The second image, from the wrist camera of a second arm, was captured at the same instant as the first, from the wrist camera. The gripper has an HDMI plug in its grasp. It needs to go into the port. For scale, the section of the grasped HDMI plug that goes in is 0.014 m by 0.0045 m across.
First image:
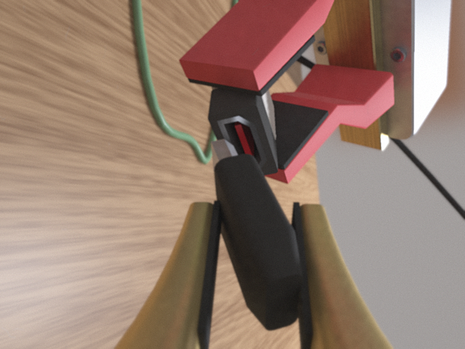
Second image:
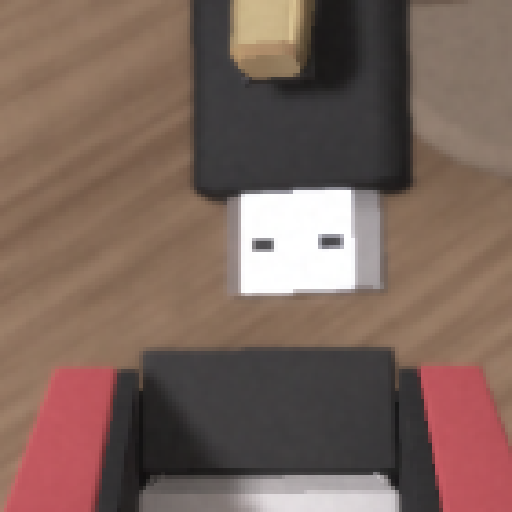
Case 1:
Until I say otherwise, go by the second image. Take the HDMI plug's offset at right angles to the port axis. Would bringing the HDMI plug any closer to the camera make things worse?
No
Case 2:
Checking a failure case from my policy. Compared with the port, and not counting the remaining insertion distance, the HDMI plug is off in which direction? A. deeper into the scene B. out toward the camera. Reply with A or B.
A
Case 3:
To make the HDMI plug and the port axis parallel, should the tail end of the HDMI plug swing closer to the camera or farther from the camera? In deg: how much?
Farther, 19 deg
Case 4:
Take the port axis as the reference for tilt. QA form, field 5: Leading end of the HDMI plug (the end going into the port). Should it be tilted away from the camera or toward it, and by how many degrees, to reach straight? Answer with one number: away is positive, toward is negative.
-19°
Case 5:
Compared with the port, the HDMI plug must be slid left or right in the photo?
Left
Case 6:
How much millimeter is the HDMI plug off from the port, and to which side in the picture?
3.2 mm to the right
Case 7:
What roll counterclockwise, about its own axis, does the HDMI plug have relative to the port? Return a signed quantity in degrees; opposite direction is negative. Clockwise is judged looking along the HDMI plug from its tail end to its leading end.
-16
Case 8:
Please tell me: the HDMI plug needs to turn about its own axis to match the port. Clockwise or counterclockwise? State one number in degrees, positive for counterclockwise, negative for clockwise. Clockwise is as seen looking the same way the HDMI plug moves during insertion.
16
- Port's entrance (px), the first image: [244, 146]
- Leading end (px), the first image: [223, 166]
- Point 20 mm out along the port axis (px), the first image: [243, 214]
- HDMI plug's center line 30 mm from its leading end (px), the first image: [274, 283]
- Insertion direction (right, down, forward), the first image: [0.03, -0.70, 0.71]
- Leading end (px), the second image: [304, 294]
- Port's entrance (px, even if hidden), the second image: [268, 373]
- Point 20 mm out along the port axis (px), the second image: [267, 163]
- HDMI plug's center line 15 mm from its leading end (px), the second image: [301, 127]
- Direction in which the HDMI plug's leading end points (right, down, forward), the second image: [0.01, 0.98, -0.19]
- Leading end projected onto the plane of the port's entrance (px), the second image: [306, 389]
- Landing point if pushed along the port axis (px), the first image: [225, 139]
